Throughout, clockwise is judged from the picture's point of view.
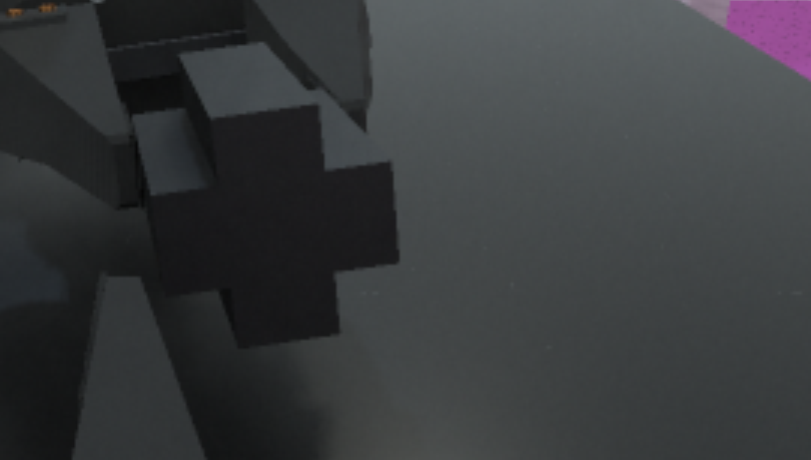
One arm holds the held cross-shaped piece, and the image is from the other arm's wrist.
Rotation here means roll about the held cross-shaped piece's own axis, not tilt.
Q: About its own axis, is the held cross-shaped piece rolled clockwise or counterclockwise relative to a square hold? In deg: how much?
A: 0°
